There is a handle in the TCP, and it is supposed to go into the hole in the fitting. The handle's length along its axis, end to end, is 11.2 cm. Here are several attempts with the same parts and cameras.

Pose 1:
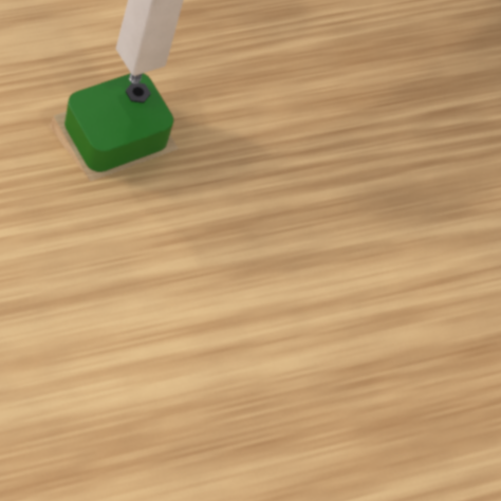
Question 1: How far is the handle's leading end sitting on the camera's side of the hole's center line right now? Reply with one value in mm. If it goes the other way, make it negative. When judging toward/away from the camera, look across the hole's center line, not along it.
1
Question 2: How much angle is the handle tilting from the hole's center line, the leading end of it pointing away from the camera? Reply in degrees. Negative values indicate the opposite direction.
-4
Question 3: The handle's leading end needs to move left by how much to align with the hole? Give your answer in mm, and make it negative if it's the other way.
-3
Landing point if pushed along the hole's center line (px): (132, 91)

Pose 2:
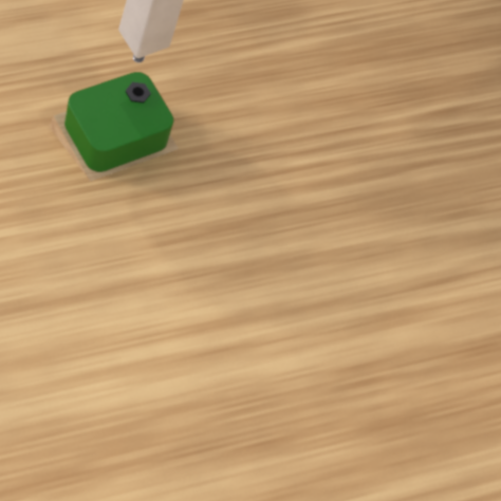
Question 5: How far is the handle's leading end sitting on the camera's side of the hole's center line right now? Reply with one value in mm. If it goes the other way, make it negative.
-1
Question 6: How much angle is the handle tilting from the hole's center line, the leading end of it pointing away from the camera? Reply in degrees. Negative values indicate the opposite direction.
1
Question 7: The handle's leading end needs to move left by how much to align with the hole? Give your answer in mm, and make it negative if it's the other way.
-4
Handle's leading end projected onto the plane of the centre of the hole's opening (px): (131, 88)

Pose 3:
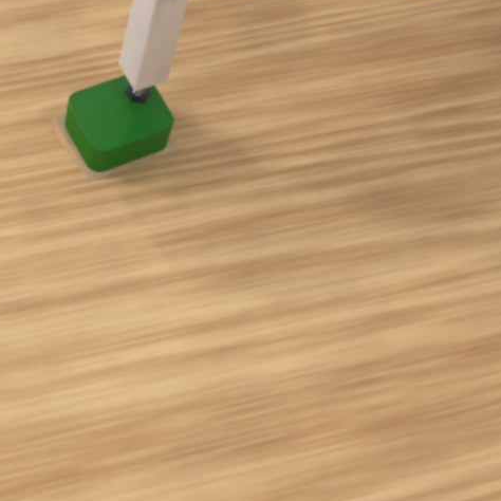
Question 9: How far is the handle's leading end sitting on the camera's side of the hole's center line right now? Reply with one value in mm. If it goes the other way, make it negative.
0
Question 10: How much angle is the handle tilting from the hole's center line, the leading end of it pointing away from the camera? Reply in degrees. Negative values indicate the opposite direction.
0
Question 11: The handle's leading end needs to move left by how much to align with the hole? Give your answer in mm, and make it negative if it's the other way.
0
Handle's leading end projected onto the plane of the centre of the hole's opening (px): (138, 91)

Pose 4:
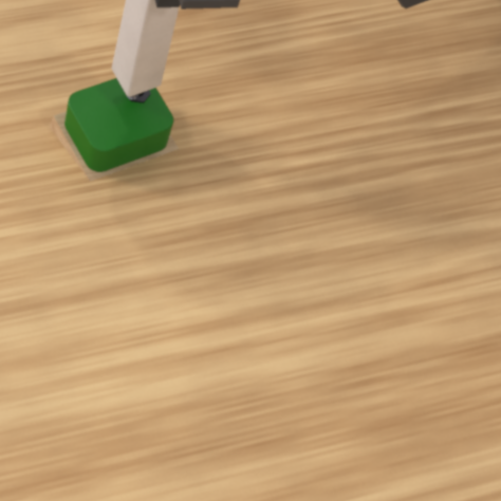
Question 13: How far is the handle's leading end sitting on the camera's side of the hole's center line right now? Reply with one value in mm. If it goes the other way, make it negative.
4
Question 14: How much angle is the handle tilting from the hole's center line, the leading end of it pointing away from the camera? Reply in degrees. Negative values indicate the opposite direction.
3
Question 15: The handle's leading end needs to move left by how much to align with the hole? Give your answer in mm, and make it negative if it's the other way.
-3
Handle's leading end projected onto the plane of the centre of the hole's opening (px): (132, 96)

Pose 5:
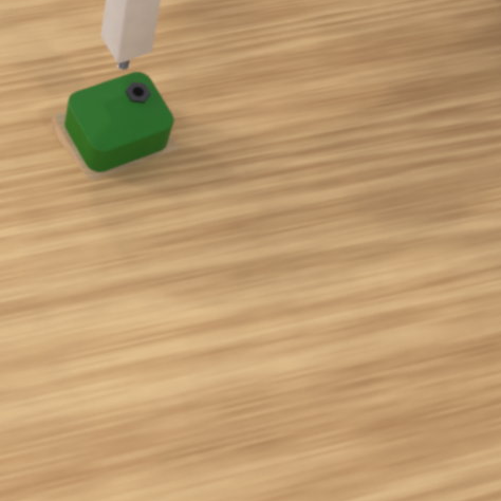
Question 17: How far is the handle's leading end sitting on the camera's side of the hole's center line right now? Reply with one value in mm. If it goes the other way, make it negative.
4
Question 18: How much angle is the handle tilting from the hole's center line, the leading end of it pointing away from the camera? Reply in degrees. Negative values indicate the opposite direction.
-1
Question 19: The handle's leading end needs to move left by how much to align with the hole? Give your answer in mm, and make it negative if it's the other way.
-11
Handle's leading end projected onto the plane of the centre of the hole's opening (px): (117, 92)

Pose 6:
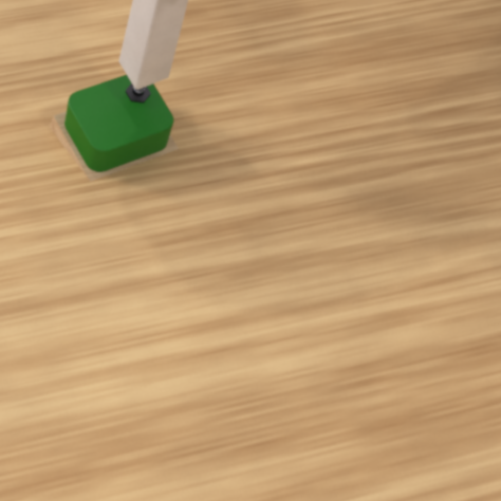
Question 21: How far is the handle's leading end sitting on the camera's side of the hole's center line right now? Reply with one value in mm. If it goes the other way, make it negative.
1
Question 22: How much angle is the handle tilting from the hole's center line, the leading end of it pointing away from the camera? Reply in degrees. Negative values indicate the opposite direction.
2
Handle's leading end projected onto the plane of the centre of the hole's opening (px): (137, 93)
